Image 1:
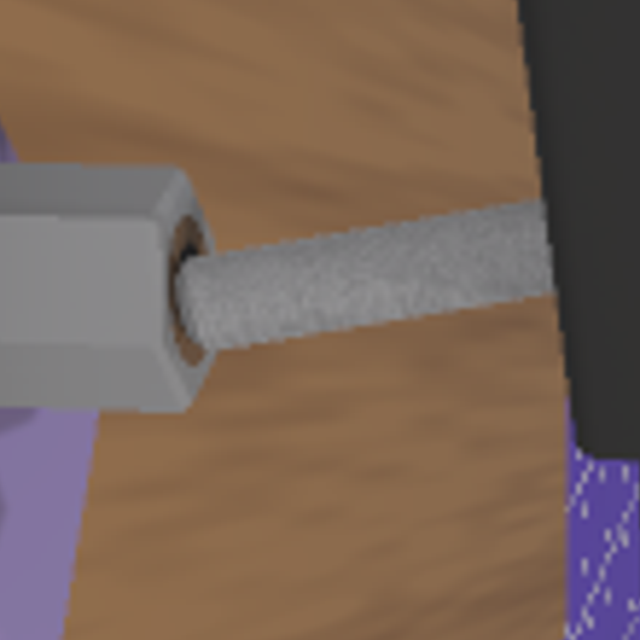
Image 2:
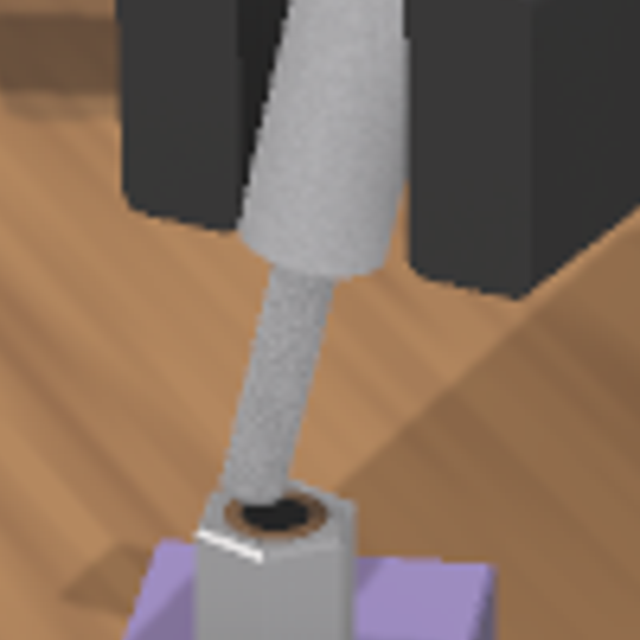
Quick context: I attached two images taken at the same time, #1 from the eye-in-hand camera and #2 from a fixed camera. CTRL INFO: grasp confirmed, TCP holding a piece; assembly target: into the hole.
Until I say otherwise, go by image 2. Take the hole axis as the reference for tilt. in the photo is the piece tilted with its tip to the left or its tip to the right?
left

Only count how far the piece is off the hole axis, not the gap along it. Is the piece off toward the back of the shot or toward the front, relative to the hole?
Toward the back

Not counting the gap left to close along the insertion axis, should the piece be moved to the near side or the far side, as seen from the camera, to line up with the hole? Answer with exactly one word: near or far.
near

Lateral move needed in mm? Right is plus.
1.6 mm

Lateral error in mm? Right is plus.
-1.6 mm

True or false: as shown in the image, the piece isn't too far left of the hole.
False
